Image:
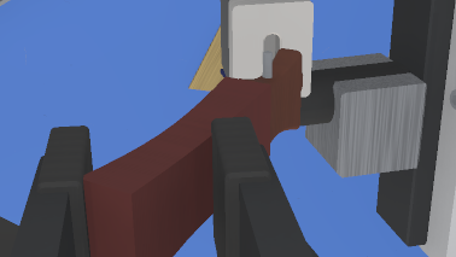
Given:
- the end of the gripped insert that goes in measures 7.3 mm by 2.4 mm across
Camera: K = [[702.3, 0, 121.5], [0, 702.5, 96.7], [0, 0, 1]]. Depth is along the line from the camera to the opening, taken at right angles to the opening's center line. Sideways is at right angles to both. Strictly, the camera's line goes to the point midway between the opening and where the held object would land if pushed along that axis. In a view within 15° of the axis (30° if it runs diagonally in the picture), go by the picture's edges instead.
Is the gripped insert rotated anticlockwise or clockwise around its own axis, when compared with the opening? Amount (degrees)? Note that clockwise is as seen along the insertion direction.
0.0°

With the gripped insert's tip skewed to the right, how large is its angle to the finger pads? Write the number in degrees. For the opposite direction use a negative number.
+34.8

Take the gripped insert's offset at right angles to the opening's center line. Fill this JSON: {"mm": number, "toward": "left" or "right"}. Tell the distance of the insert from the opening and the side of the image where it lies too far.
{"mm": 2.0, "toward": "right"}

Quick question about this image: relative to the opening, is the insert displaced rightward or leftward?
It's displaced rightward.

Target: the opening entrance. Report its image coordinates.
x=272, y=52

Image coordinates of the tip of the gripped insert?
x=300, y=80

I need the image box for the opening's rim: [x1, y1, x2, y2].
[264, 34, 280, 70]

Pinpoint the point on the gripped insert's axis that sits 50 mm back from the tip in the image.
x=164, y=193

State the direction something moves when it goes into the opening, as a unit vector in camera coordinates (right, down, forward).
[0.01, -0.39, 0.92]

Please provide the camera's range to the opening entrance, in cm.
15.9 cm

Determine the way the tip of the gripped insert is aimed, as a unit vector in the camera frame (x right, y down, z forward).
[0.58, -0.35, 0.74]

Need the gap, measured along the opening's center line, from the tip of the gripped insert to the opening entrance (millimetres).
18.1 mm

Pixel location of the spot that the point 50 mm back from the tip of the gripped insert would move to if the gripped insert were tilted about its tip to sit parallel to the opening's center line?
x=384, y=218

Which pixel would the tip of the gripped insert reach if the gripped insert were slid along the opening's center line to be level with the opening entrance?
x=282, y=50

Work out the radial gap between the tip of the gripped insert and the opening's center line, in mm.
2.2 mm
